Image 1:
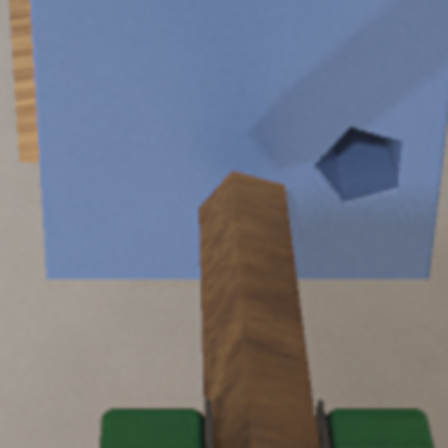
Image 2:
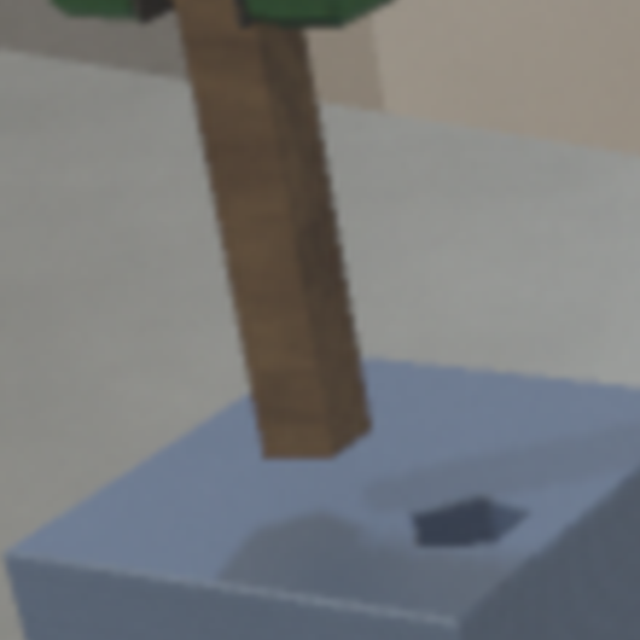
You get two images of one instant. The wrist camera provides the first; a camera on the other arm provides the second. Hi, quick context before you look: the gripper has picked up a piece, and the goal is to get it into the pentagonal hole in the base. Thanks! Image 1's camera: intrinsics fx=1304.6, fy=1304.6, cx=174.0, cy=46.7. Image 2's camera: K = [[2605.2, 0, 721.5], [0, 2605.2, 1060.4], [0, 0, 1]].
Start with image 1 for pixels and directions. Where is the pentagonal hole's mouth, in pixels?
(362,166)
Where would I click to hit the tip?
(245,207)
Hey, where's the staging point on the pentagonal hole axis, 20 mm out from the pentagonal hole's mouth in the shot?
(381,251)
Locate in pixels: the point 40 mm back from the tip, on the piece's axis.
(262,415)
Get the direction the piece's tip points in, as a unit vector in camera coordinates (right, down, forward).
[0.00, -0.47, 0.88]
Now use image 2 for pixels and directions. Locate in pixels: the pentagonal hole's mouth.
(466,522)
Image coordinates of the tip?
(312,439)
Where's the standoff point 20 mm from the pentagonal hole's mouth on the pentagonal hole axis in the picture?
(438,340)
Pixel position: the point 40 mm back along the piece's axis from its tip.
(241,53)
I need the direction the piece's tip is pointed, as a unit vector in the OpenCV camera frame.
[0.08, 0.81, 0.58]
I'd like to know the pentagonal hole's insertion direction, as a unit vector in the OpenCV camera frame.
[0.08, 0.81, 0.58]
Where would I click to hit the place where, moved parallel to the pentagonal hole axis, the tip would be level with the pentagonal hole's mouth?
(325,509)
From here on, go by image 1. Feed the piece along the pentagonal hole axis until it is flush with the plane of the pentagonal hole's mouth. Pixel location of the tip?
(242,175)
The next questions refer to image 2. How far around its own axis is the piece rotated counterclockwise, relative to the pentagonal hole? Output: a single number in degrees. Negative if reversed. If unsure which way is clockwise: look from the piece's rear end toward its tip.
0
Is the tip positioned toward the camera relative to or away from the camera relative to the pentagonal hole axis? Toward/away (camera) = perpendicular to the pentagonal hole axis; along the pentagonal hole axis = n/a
away
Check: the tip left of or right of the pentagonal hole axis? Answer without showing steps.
left
